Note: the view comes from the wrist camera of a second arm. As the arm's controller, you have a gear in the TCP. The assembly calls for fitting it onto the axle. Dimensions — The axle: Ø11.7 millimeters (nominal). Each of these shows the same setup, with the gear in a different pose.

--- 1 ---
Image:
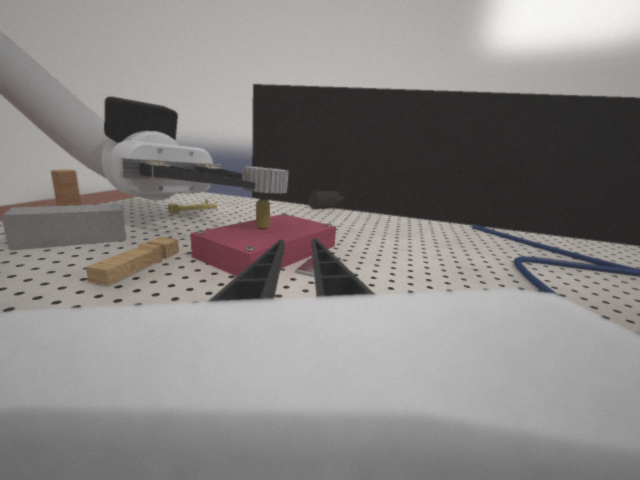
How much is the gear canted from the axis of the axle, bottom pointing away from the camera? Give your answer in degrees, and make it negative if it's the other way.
-3
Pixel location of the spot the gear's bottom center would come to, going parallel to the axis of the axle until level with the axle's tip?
[264, 200]
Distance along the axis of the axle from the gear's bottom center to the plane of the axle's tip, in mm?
8.5 mm

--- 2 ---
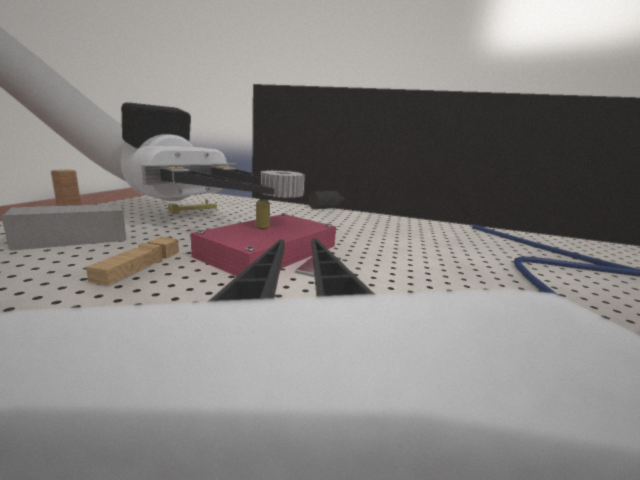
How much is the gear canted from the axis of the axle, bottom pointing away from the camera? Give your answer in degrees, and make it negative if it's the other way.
0
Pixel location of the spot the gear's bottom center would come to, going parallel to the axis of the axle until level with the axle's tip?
[282, 199]
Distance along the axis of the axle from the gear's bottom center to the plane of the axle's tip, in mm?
5.0 mm

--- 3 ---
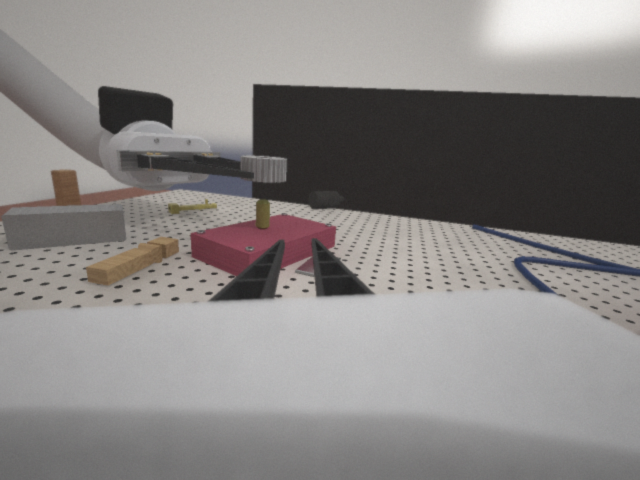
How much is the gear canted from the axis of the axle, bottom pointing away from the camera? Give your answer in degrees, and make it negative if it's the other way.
0
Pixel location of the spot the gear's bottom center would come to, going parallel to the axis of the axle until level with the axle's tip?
[263, 200]
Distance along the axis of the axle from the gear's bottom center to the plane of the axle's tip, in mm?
17.2 mm

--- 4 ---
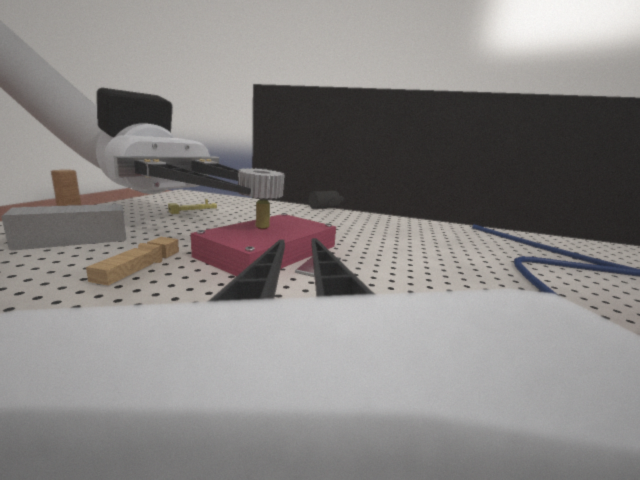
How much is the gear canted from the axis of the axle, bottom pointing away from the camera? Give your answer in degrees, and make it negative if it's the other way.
2
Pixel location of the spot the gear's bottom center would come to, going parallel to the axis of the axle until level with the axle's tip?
[260, 200]
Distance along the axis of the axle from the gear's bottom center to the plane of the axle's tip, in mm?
5.9 mm

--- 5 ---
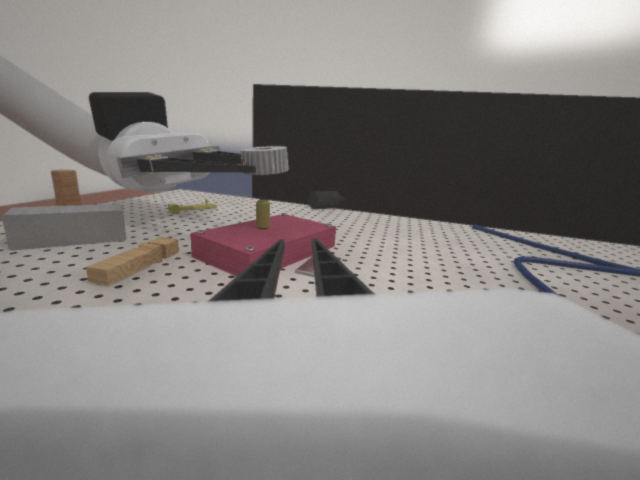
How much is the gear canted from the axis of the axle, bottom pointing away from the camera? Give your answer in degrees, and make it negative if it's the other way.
3
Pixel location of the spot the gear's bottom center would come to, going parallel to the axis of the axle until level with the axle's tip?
[265, 200]
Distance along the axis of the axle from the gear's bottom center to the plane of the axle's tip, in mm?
24.2 mm

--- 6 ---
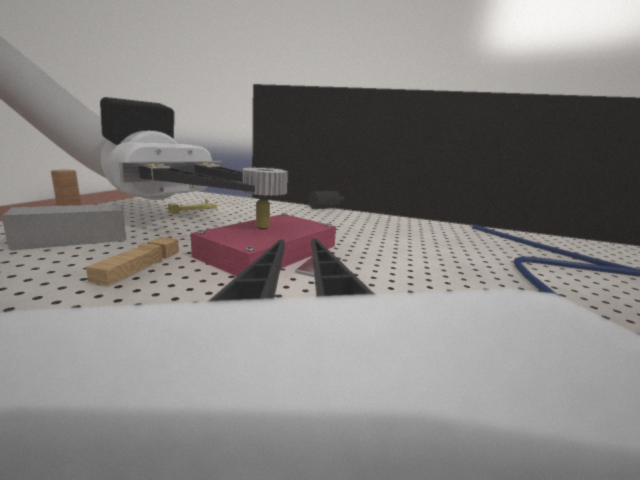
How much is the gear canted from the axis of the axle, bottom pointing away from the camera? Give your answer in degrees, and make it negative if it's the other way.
0
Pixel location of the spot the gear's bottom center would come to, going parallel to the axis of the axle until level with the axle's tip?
[264, 200]
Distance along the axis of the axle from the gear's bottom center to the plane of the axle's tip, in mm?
7.4 mm
